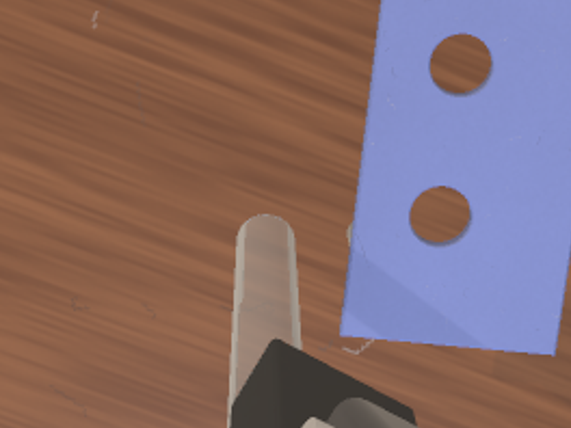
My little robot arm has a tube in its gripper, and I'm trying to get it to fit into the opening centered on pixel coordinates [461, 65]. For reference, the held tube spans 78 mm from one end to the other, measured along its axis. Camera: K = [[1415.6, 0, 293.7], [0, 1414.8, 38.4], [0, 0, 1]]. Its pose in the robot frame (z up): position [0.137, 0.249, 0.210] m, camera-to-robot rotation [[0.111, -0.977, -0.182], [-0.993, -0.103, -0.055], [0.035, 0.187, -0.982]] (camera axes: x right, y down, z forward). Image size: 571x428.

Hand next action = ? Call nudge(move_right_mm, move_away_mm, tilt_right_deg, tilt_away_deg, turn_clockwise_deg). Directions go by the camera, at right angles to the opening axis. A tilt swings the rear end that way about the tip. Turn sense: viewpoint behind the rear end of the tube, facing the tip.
nudge(35.2, -13.8, 1, -2, 0)
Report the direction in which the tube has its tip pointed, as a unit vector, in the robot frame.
[0.04, -0.01, -1.00]
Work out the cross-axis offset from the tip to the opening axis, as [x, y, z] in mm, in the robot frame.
[26.9, -26.6, 0.0]
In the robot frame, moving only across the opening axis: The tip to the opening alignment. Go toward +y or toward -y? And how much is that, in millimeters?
-y, 26.6 mm
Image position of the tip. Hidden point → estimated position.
(265, 239)
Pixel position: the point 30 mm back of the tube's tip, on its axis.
(266, 326)
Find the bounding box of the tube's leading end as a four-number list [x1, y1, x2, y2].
[239, 214, 291, 264]
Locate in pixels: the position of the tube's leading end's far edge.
(273, 262)
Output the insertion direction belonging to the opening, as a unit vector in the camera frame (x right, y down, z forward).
[-0.03, -0.19, 0.98]
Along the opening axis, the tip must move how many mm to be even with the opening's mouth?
Can't tell exactly when looking along the axis: about 0 to 20 mm. A side view would help.
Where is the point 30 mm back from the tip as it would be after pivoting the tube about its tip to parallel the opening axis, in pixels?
(269, 318)
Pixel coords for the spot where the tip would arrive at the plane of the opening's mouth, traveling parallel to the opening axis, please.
(264, 219)
